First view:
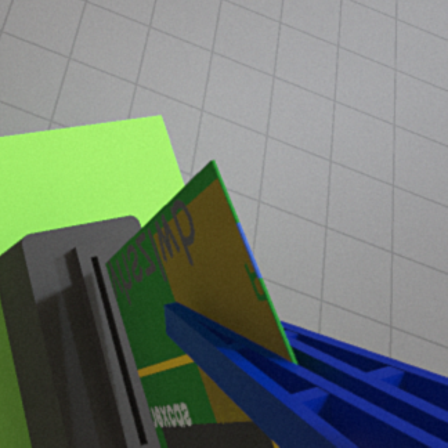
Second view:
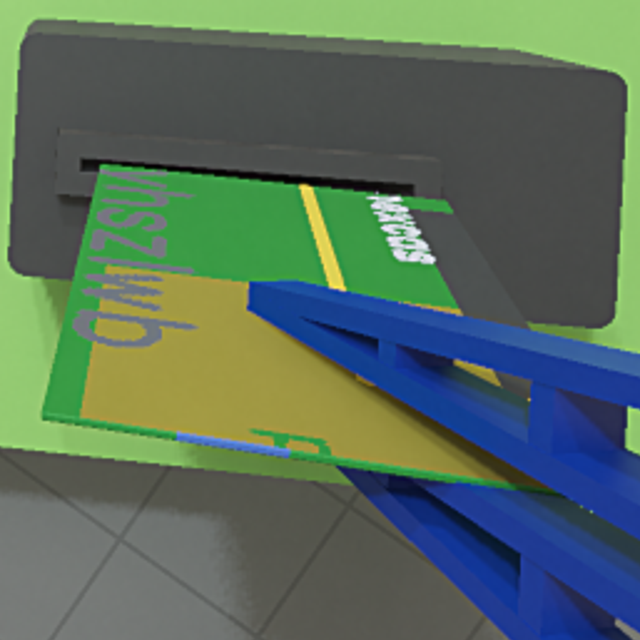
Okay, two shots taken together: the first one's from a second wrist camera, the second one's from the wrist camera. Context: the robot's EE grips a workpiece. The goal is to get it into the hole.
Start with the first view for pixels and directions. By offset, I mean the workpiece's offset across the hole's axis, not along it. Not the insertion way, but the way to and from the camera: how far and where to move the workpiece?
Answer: 1.0 mm closer to the camera
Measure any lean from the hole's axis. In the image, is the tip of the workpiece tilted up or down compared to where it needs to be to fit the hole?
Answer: down
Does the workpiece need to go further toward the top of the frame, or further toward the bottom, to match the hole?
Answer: Further toward the top
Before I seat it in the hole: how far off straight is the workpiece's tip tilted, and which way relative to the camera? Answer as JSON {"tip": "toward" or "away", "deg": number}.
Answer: {"tip": "away", "deg": 7.1}
